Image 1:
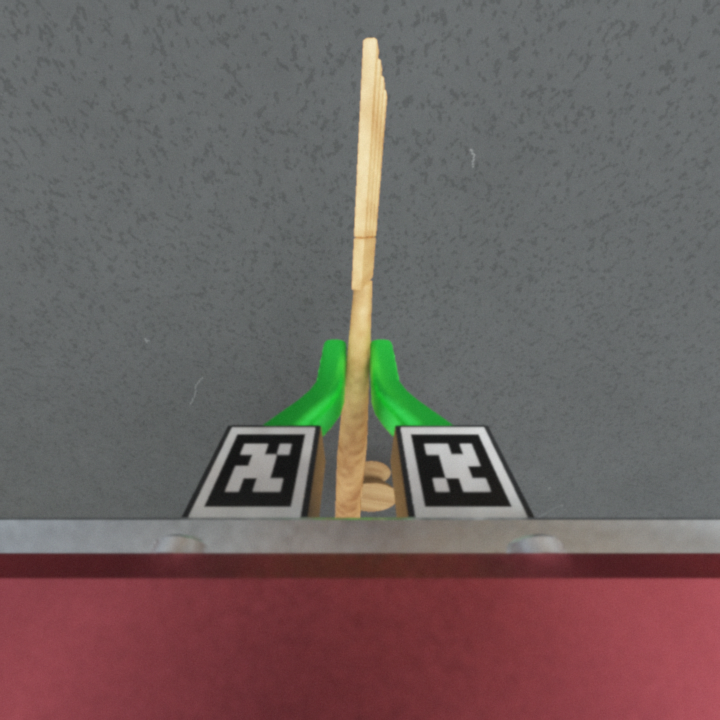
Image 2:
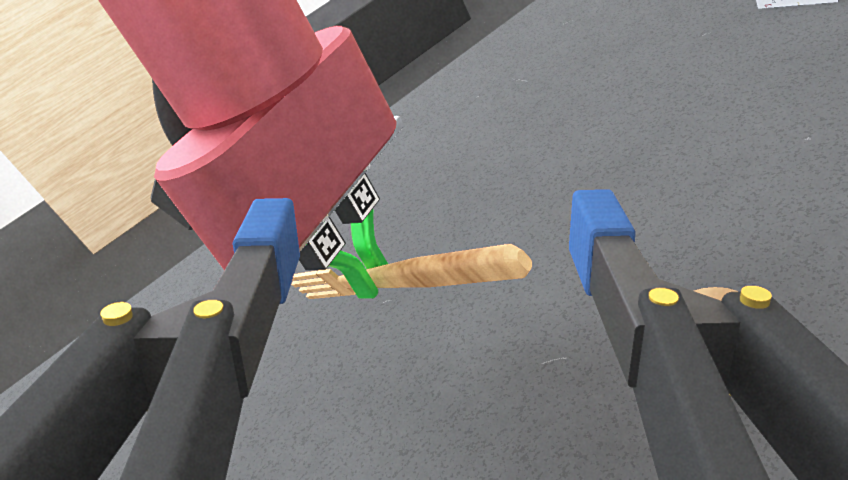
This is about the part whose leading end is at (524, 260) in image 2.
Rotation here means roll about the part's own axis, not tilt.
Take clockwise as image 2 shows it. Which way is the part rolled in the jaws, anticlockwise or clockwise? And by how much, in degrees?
11° anticlockwise

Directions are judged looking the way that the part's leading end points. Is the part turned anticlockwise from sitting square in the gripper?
no

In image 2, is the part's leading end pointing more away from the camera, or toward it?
toward

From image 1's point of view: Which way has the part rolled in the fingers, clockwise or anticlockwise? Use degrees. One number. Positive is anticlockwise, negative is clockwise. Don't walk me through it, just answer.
-11

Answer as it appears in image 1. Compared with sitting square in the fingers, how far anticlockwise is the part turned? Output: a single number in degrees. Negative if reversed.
-11
